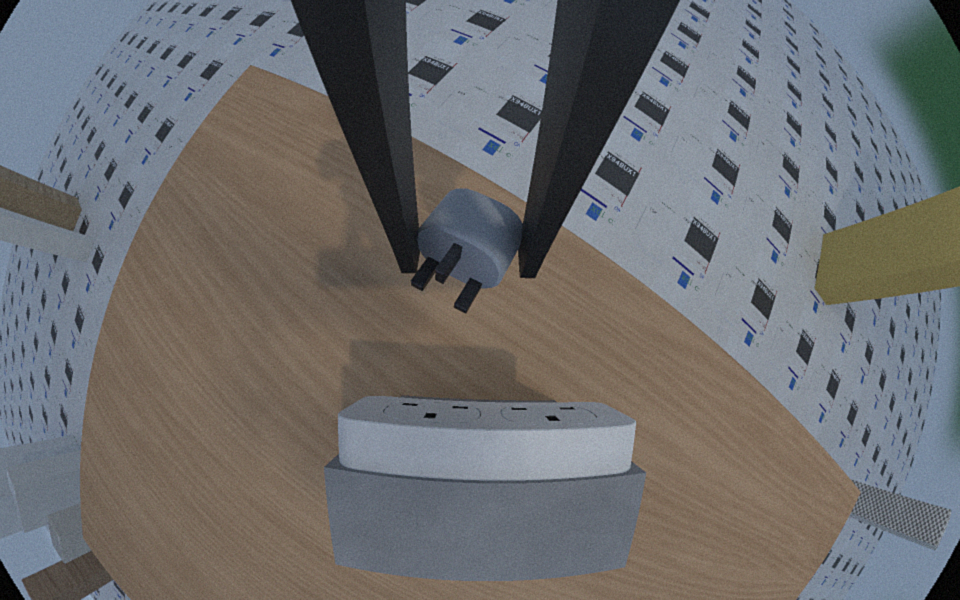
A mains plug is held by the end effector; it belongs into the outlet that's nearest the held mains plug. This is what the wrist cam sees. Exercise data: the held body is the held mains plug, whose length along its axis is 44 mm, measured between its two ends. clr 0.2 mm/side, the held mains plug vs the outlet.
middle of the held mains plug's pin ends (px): [438, 287]
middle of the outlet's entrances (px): [432, 411]
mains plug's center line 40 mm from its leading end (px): [480, 224]
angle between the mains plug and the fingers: 89°
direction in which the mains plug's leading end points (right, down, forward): [-0.44, 0.76, -0.48]
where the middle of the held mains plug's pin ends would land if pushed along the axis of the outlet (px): [433, 410]
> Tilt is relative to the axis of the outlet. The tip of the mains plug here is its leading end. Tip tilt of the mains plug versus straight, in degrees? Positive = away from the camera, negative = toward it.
-23°
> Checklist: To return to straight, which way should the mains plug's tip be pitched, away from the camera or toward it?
The tip should be pitched 23° away from the camera.
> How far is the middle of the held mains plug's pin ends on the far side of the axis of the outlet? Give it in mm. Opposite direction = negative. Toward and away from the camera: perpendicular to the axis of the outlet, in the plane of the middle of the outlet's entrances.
1.4
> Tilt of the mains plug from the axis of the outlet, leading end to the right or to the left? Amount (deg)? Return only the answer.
left, 27°
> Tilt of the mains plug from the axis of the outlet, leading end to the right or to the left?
left
